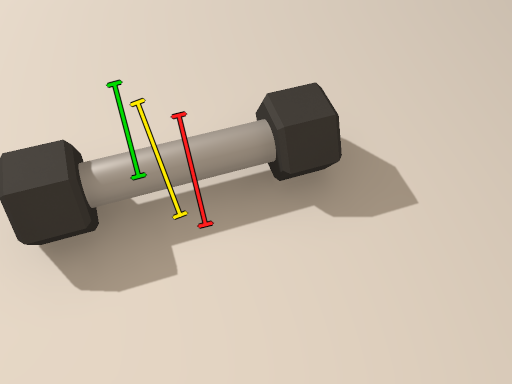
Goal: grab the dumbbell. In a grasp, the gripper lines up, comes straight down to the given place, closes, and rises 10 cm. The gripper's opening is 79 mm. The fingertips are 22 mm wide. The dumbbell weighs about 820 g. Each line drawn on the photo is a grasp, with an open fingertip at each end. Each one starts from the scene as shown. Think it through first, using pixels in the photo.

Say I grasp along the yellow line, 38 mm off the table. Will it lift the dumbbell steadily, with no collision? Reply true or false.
Open fingertips: (137, 102) and (180, 215)
Way in: clear.
Between the pads: nothing. They close 4 mm short of it.
Answer: false

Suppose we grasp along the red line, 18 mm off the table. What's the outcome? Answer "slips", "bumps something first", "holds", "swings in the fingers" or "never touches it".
Open fingertips: (178, 115) and (205, 224)
Way in: clear.
The fingers overlap it by 16 mm from their tips.
Width at the pads: 24 mm
Once gripped, the pads press on it head-on.
Weight: about 820 g
Center of mass: (180, 162), 5 mm horizontally from the middle of where it's gripped
The pads can hold that.
Answer: holds
